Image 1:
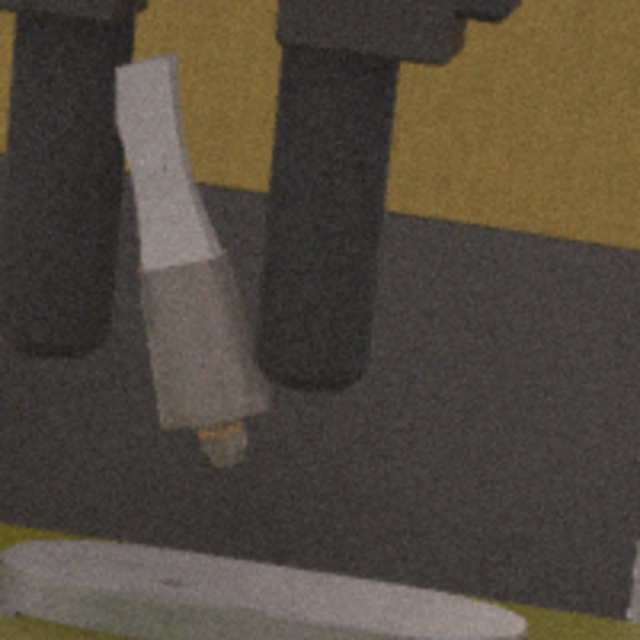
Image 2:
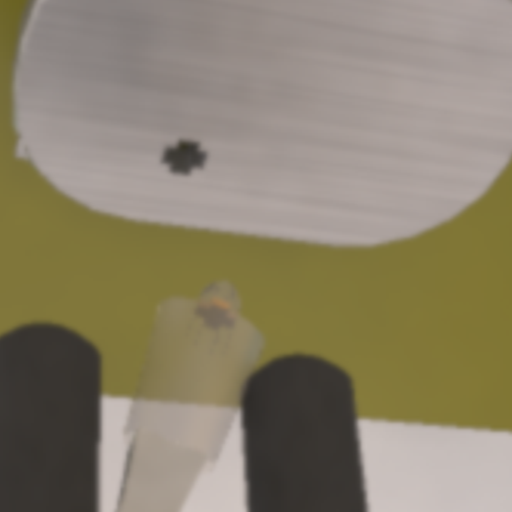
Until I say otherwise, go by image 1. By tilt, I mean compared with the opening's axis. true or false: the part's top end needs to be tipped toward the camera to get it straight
false

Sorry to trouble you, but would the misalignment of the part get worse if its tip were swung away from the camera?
Yes

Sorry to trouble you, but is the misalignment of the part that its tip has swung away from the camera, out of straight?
Yes

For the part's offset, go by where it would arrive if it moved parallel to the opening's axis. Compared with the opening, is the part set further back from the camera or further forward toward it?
Further forward

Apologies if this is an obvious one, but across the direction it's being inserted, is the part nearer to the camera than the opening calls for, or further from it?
nearer

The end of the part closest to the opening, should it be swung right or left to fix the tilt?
It should be swung left.

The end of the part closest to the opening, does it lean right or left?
It leans right.

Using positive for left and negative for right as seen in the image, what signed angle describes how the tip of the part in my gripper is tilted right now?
-20.4°

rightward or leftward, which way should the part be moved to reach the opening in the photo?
leftward

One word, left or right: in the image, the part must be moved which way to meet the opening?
left
